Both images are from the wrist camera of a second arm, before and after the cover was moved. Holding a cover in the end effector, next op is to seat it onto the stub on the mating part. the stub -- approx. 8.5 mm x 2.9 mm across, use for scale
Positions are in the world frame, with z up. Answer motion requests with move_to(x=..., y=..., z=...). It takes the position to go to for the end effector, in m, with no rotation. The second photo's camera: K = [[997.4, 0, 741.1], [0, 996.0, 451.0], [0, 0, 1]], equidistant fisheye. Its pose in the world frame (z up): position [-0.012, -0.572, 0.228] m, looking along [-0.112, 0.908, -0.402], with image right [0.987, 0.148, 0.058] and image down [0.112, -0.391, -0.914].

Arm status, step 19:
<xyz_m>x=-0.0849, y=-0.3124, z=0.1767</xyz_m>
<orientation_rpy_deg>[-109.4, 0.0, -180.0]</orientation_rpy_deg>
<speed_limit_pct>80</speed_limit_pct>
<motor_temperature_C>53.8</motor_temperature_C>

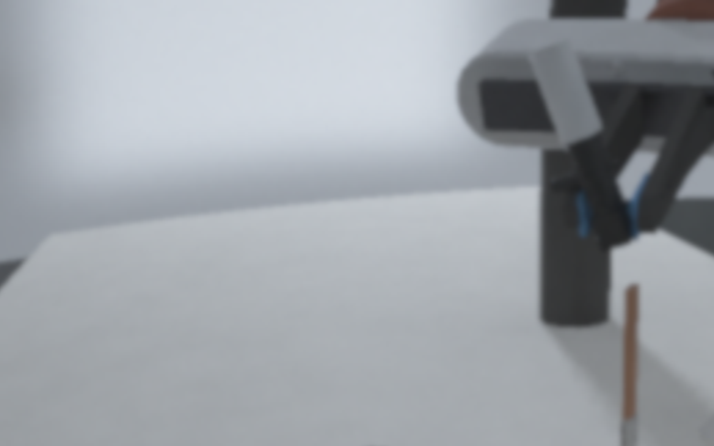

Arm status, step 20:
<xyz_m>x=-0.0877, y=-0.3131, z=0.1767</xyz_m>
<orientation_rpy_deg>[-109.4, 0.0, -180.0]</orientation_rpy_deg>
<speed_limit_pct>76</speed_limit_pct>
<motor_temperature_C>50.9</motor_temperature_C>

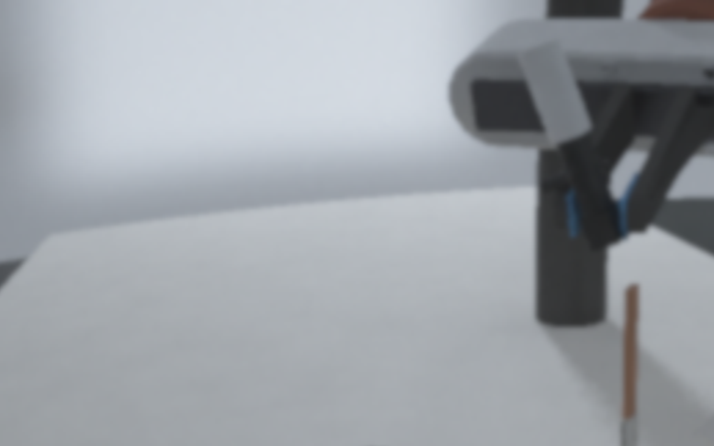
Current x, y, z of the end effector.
x=-0.0877, y=-0.3131, z=0.1767
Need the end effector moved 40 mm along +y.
move_to(x=-0.0877, y=-0.2731, z=0.1767)
